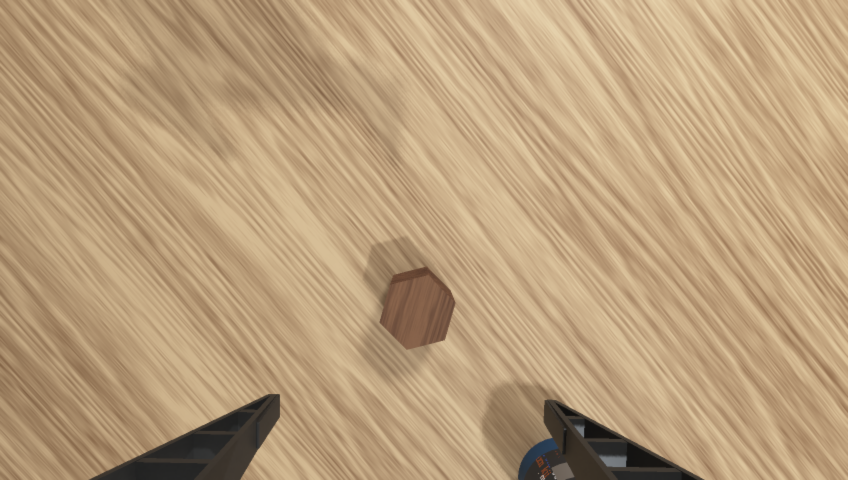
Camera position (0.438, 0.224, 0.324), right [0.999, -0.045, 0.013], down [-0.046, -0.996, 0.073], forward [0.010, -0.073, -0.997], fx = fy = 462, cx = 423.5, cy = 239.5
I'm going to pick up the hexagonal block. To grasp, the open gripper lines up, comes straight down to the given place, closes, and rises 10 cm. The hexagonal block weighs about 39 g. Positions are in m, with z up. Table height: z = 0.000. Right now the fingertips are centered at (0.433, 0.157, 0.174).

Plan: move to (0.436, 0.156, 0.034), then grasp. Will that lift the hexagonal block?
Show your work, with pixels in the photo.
Open fingertips: (350, 311) and (488, 314)
Their height above the table: 0.034 m
Way in: clear.
The fingers overlap it by 0.008 m from their tips.
Width at the pads: 0.044 m
Once gripped, the pads press on it about 15° from head-on.
Weight: about 39 g
Center of mass: (417, 305), 0.002 m horizontally from the middle of where it's gripped
The pads can hold that.
Answer: Yes
